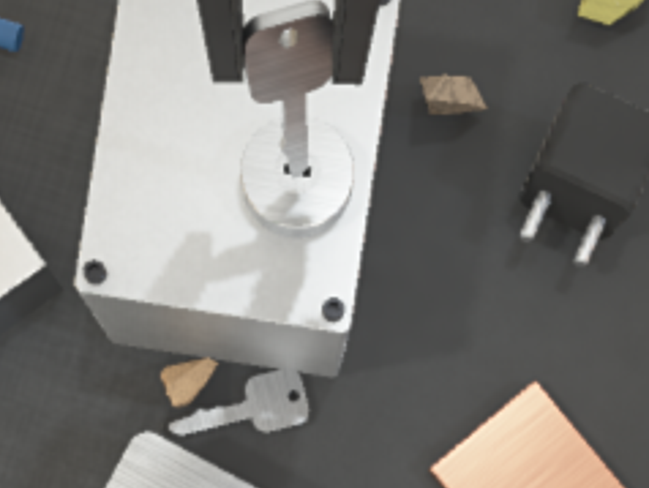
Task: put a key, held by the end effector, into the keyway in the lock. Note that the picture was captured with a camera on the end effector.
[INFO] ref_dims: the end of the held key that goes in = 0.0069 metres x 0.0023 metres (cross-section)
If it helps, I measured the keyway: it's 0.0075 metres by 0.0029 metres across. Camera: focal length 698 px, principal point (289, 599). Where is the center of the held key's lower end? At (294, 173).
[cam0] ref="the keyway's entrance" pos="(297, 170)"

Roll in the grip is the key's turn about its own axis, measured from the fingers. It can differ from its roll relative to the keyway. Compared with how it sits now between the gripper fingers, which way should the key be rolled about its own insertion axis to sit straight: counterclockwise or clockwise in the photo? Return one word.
clockwise
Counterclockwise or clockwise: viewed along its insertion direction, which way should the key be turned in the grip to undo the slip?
It should be turned clockwise in the grip.
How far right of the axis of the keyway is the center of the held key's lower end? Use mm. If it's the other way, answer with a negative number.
-0.7
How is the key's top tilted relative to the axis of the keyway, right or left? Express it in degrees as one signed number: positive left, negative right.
3
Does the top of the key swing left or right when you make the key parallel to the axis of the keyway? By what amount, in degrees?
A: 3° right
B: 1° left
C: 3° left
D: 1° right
A
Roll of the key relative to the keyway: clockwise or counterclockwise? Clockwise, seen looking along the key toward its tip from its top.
Counterclockwise
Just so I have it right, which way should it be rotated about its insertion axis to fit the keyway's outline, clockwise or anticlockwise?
Clockwise
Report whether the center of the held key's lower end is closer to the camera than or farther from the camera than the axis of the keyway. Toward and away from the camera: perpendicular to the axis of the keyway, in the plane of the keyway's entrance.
Closer
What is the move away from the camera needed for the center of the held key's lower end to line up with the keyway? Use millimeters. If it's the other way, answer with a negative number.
4.3
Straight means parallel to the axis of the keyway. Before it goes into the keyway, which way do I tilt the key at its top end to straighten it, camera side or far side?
Camera side
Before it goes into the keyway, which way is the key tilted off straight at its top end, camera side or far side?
Far side
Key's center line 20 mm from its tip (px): (291, 115)
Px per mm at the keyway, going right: 3.7
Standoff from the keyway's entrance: 5.5 mm
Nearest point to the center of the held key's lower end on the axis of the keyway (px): (298, 157)
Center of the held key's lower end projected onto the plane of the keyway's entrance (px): (294, 186)
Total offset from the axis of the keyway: 4.4 mm
